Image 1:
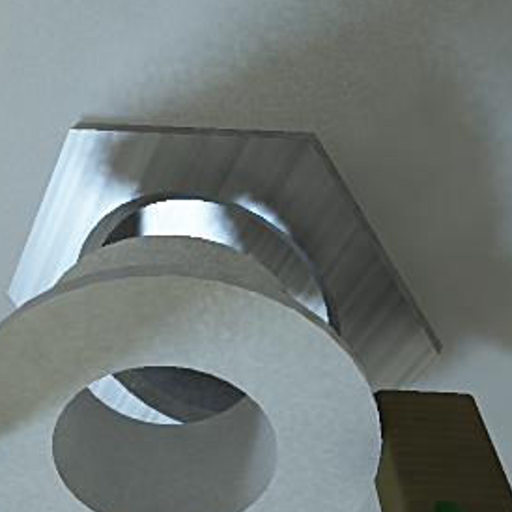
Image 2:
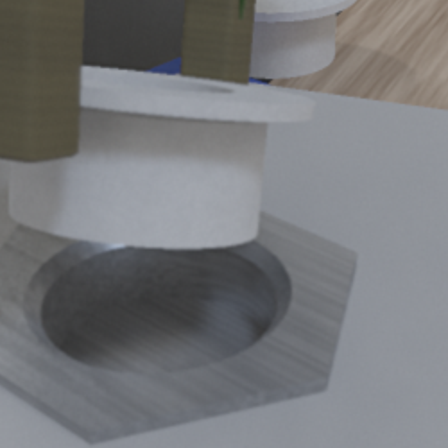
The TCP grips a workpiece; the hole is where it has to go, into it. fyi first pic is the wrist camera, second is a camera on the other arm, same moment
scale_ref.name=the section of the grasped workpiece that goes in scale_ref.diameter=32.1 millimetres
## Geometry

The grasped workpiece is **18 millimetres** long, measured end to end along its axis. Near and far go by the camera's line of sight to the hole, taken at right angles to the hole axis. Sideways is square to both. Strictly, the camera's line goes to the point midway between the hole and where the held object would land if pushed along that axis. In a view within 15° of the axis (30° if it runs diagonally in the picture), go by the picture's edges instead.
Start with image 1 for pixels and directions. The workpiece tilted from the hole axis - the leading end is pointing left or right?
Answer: Left
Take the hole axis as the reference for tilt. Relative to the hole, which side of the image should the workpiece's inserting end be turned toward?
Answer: Right
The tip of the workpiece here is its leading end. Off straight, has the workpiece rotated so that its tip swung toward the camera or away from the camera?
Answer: Away from the camera
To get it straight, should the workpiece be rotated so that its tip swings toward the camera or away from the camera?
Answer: Toward the camera
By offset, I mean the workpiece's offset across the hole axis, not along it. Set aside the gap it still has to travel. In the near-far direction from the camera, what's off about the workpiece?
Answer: It's too near the camera.
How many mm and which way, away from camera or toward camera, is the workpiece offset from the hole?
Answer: 2.1 mm toward the camera.
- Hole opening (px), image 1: [199, 321]
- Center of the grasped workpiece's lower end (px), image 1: [168, 351]
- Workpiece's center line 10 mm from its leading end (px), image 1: [165, 406]
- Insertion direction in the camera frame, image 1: [0.43, -0.50, 0.75]
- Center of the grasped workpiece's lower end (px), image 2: [135, 220]
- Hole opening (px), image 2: [159, 290]
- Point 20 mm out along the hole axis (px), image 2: [146, 156]
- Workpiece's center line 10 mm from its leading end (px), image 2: [140, 142]
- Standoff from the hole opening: 10.5 mm
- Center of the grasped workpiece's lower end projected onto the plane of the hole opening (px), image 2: [143, 287]
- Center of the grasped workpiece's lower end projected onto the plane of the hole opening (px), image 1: [199, 306]
